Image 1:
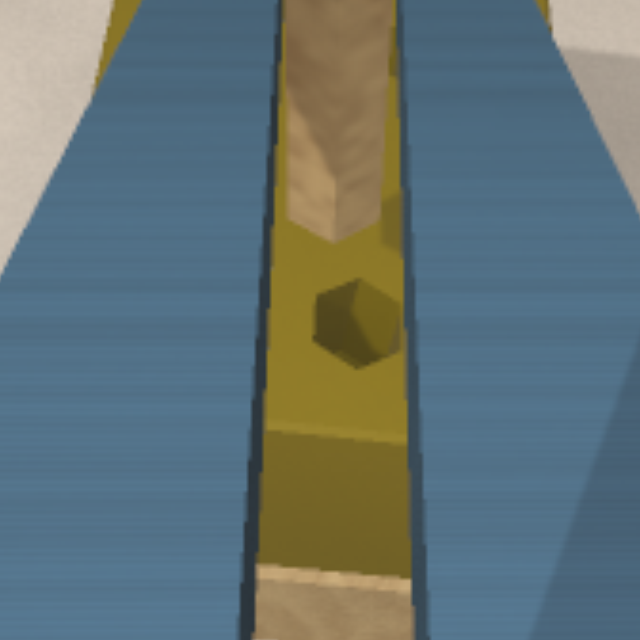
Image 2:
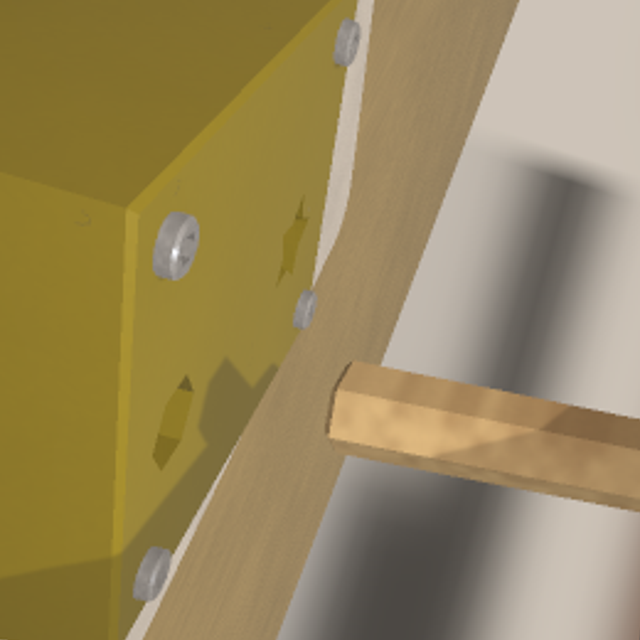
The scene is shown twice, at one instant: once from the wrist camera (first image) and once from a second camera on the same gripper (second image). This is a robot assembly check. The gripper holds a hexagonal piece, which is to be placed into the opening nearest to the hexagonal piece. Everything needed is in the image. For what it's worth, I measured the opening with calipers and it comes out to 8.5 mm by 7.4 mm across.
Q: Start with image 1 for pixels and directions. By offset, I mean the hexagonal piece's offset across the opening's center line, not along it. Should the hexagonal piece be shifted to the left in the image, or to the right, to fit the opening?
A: It should be shifted to the right.

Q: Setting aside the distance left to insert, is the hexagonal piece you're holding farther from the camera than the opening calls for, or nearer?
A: Farther

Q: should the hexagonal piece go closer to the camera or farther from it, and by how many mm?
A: closer to the camera, 2.0 mm

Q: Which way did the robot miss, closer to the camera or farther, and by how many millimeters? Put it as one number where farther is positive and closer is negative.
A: +2.0 mm

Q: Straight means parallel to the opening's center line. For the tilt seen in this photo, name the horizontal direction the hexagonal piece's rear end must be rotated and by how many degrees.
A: Right, 6.7°

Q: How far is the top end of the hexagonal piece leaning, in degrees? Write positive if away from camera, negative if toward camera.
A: -5.0°
